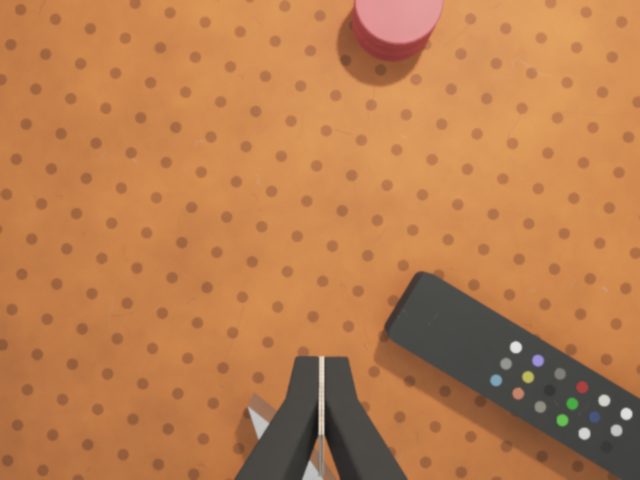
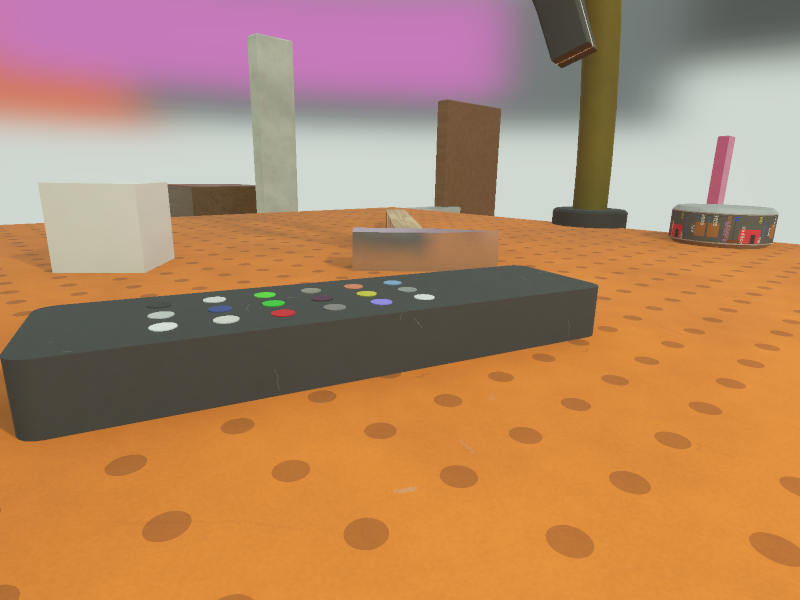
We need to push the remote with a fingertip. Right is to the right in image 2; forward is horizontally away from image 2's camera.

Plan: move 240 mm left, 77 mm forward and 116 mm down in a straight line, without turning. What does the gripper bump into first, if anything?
The cube
